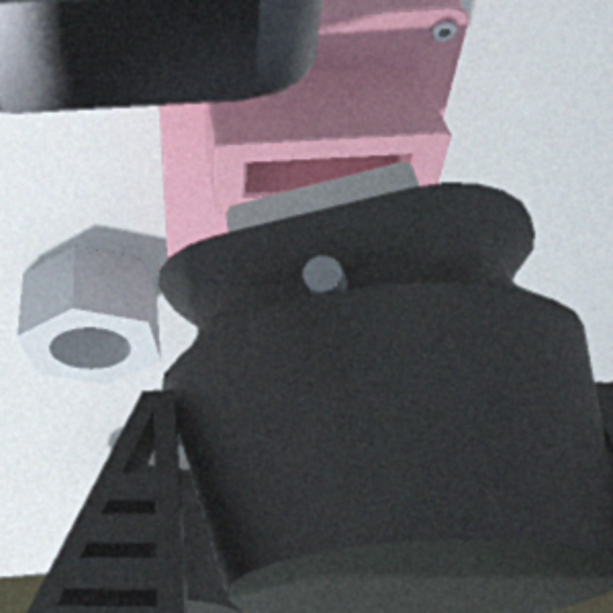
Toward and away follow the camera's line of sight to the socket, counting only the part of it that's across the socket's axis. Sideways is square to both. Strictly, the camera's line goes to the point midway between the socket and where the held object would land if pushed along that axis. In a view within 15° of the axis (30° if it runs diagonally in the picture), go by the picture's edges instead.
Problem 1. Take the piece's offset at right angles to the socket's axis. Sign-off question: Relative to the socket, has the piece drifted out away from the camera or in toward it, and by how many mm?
In toward the camera, 18 mm

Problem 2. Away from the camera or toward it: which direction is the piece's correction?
Away from the camera.

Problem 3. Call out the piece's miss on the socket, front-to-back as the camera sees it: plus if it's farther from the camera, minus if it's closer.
-18 mm

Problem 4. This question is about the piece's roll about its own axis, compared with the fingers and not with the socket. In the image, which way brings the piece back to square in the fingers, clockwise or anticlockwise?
clockwise

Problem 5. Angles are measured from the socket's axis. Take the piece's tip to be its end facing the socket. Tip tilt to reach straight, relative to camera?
2° away from the camera.

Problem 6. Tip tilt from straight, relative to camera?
2° toward the camera.

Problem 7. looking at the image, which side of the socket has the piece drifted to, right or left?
left

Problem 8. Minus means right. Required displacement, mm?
-2 mm

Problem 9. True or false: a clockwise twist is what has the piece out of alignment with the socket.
False

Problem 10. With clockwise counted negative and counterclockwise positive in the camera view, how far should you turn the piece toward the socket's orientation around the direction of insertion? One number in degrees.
-21°

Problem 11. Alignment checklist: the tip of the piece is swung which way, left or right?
right

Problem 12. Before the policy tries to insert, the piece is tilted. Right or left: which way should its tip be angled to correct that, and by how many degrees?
Left, 2 degrees

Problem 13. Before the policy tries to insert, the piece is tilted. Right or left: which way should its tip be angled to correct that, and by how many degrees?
Left, 2 degrees
